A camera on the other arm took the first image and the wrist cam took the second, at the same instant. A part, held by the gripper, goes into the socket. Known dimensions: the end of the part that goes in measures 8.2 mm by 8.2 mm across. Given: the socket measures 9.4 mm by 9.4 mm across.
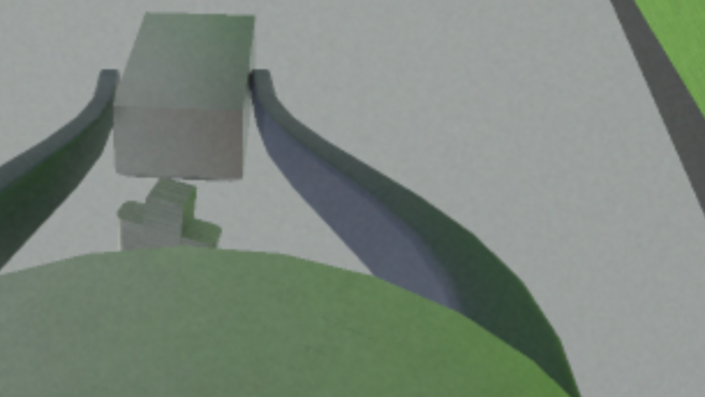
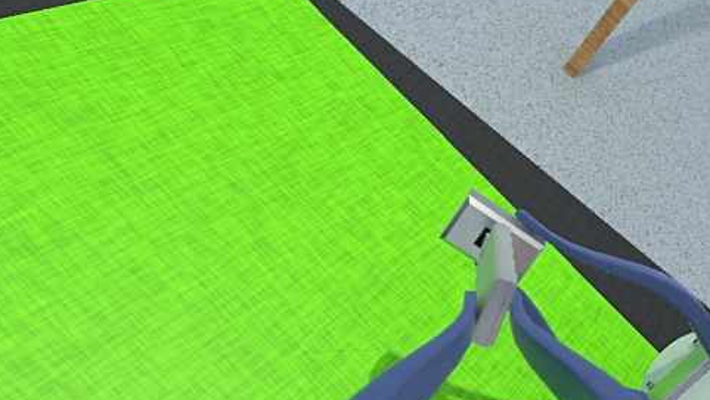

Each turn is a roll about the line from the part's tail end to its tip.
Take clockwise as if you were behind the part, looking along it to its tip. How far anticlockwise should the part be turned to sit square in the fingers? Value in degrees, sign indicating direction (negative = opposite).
22

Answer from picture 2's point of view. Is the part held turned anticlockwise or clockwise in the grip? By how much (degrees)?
Clockwise, 22°

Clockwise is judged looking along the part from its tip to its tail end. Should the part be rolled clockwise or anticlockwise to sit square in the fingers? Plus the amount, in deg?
Clockwise, 22°

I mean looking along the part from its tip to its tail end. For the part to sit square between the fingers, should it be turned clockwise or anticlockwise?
Clockwise
